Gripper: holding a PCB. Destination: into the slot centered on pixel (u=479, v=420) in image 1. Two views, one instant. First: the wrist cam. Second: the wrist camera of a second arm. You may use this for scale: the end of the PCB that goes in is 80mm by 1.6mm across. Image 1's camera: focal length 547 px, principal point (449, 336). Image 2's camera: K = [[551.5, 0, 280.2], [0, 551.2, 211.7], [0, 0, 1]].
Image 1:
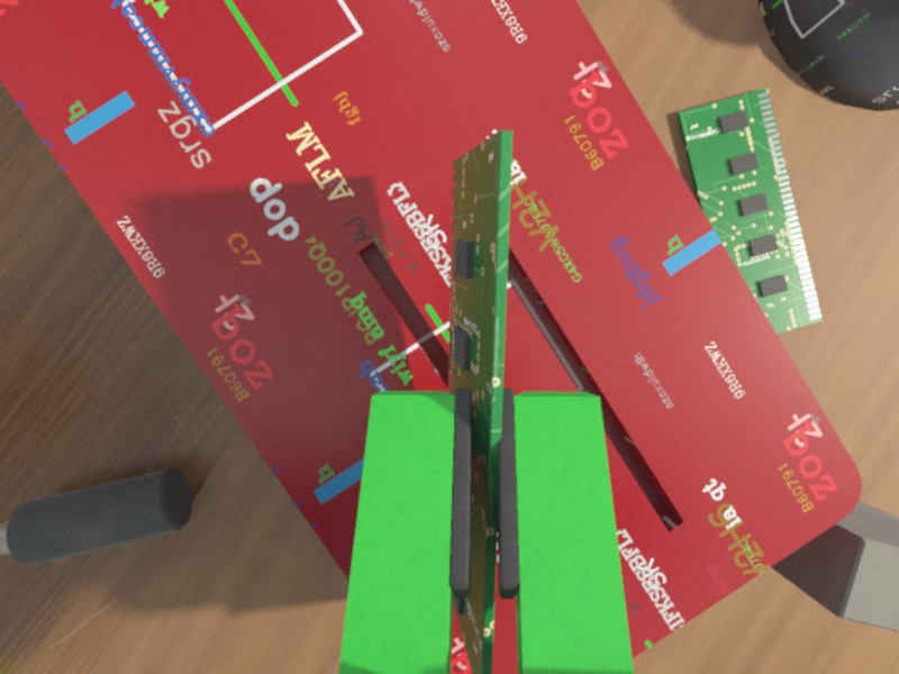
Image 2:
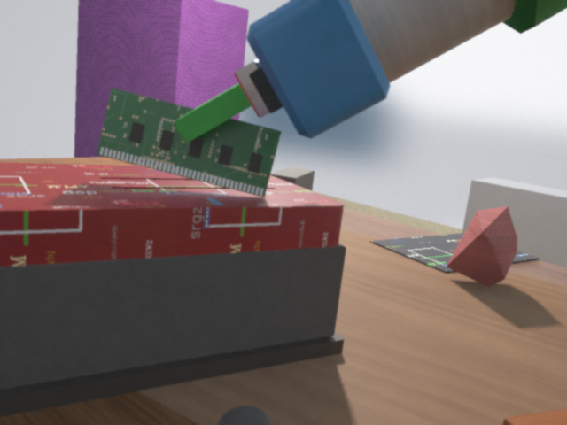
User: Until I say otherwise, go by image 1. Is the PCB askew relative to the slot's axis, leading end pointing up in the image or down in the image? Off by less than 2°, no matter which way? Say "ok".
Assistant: up
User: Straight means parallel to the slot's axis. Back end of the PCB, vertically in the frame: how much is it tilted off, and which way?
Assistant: 8°, down
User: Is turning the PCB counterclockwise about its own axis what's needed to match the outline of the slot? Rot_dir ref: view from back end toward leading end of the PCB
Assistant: yes
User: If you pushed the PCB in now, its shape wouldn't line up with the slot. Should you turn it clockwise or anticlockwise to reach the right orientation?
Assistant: Turn it anticlockwise.
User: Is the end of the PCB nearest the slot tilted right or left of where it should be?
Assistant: left
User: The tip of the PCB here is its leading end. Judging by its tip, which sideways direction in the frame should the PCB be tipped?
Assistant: Right
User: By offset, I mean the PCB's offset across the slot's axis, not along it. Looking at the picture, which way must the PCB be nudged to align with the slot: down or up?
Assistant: Down
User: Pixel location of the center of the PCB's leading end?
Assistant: (452, 383)
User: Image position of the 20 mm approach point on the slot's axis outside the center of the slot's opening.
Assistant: (492, 445)
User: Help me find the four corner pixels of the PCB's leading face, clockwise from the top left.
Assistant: (452, 172), (461, 173), (452, 566), (444, 566)
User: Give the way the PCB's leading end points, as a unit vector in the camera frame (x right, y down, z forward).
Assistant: [-0.18, -0.19, 0.97]
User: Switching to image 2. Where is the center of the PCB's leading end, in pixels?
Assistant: (180, 176)
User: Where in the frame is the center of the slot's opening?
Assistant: (200, 187)
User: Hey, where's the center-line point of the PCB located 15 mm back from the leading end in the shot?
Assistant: (188, 144)
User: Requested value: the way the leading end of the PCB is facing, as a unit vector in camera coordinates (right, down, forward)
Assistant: [-0.25, 0.97, 0.08]
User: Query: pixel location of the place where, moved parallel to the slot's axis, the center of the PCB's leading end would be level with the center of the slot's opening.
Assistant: (179, 187)
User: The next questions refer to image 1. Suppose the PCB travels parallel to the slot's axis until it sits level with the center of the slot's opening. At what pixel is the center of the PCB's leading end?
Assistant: (450, 379)
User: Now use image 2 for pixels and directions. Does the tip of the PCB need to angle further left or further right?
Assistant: Further right
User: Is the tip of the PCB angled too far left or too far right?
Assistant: Too far left
